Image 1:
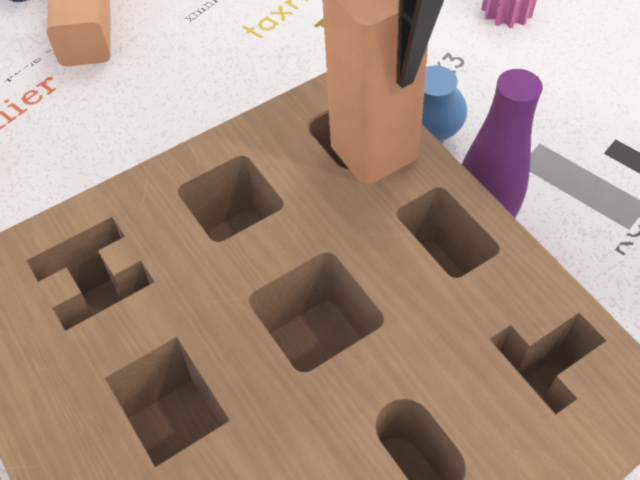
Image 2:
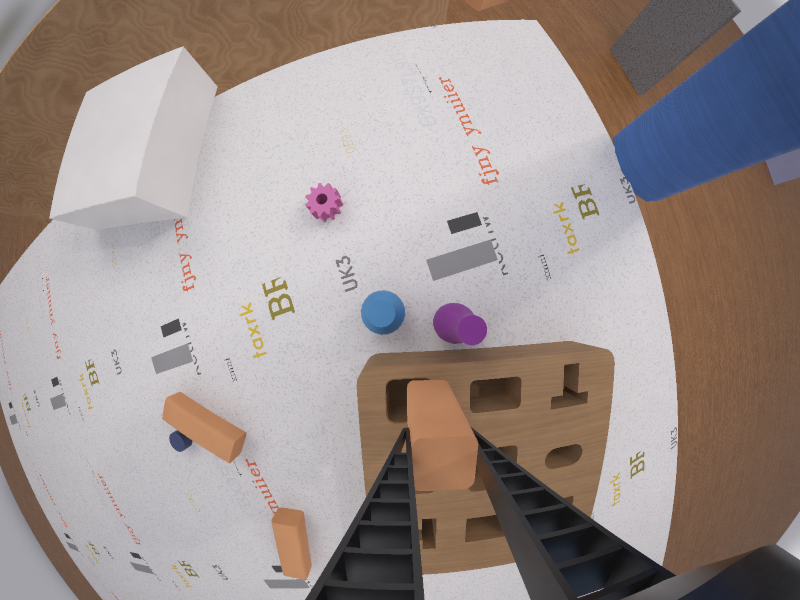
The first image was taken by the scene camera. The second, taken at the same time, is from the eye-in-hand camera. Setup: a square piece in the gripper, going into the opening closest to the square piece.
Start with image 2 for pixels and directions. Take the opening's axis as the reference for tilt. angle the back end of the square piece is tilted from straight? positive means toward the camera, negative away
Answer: -3°
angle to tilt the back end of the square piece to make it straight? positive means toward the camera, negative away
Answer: +3°
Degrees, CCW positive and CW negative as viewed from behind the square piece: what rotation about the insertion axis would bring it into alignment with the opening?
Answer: 2°
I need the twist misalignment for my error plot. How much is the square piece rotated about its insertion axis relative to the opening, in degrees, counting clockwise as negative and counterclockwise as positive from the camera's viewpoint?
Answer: -2°
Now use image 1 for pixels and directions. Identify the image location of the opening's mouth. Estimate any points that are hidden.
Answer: (355, 131)
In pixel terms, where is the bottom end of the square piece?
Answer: (374, 148)
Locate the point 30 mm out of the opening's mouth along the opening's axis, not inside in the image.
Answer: (358, 66)
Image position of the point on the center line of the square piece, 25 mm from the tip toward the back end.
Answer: (375, 97)
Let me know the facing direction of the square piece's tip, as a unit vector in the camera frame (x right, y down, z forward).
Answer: [0.05, 0.52, 0.85]
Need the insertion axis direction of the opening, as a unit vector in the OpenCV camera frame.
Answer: [0.01, 0.55, 0.84]
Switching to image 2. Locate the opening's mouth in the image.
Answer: (409, 401)
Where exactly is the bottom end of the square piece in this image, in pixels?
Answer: (428, 399)
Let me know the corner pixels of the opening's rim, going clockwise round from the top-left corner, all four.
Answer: (385, 380), (432, 378), (433, 421), (387, 423)
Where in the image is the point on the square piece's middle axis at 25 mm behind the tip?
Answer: (432, 417)
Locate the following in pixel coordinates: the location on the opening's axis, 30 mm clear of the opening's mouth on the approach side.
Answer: (411, 420)
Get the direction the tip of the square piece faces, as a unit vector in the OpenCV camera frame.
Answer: [0.00, -0.04, 1.00]
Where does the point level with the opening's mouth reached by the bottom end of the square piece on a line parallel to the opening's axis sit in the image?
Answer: (428, 399)
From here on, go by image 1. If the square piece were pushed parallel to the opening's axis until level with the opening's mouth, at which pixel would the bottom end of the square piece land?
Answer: (374, 149)
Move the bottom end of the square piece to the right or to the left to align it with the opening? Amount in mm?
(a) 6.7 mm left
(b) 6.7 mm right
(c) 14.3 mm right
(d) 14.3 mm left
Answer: a
